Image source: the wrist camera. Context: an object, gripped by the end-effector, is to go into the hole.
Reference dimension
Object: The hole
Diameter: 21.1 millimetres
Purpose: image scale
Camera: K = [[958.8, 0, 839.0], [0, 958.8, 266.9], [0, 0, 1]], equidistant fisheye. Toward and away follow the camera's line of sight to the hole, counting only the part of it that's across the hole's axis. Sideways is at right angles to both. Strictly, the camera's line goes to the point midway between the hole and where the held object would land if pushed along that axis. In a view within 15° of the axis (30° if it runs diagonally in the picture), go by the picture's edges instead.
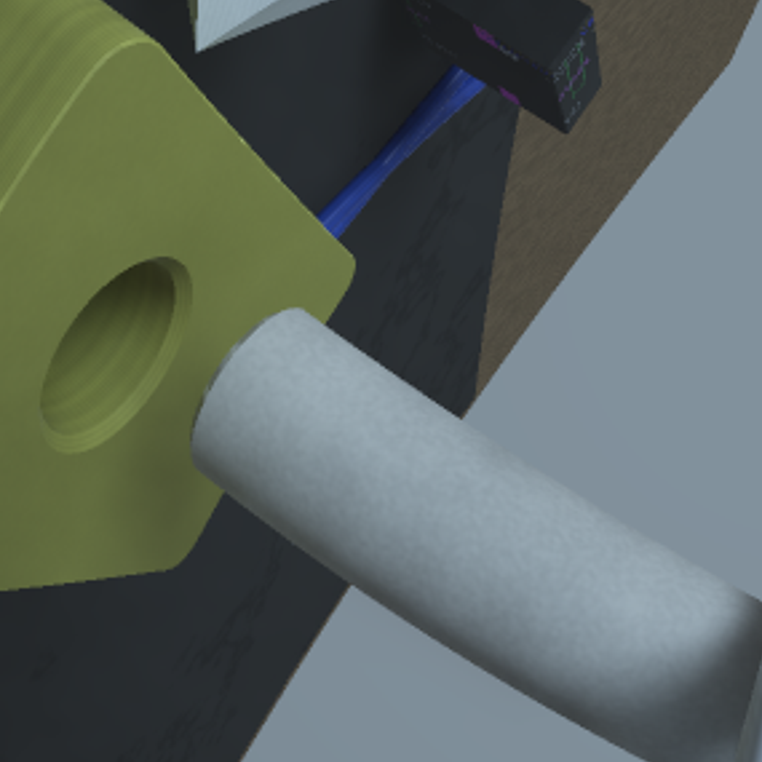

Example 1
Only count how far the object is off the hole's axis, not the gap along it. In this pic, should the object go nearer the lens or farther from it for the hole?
Nearer
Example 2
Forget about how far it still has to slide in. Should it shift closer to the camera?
Yes
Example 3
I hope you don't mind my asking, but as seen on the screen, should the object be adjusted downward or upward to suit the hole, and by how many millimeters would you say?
Downward, 6.1 mm
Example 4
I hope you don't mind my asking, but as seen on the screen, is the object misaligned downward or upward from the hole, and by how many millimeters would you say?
Upward, 6.1 mm
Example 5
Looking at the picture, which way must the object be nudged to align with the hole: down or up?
Down
